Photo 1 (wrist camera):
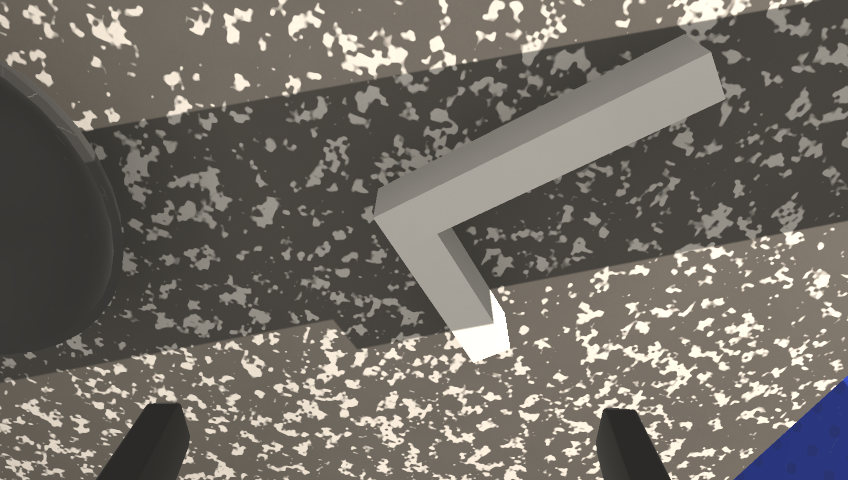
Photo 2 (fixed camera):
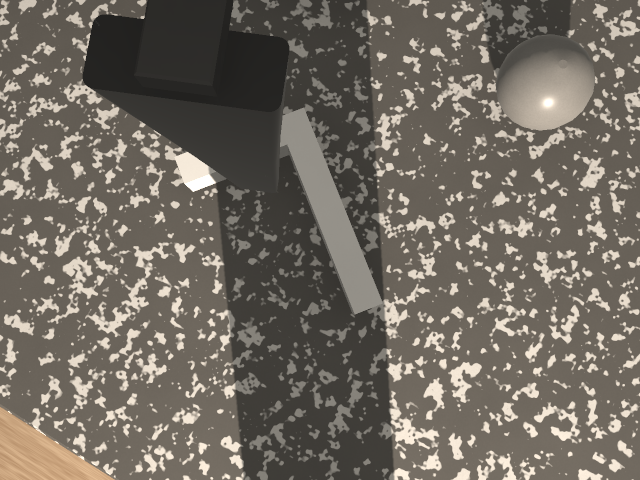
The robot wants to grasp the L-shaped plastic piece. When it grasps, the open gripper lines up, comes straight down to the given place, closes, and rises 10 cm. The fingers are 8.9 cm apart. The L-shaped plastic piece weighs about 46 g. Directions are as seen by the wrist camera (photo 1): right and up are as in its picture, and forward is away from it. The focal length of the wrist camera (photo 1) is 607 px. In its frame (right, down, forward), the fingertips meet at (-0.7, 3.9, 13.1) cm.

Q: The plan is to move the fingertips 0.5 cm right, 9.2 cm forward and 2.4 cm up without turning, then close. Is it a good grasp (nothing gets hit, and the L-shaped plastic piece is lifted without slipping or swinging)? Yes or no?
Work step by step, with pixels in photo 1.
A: Open fingertips: (298, 282) and (540, 284)
Their height above the table: 0.8 cm
Way in: clear.
The fingers overlap it by 1.2 cm from their tips.
Width at the pads: 2.1 cm
Once gripped, the pads press on it head-on.
Weight: about 46 g
Center of mass: (504, 199), 3.9 cm horizontally from the middle of where it's gripped
The pads can hold that.
Answer: Yes

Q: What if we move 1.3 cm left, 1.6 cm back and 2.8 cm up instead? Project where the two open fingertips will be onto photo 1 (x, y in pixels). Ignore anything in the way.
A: (82, 299) and (553, 304)

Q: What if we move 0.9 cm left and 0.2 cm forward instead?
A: (150, 418) and (556, 423)

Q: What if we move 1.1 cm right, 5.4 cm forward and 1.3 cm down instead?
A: (289, 410) and (582, 413)

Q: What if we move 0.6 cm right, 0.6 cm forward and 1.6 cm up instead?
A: (221, 341) and (615, 346)

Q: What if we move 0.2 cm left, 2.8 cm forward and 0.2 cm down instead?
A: (220, 395) and (561, 399)

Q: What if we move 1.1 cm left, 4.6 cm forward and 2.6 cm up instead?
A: (210, 285) and (516, 288)
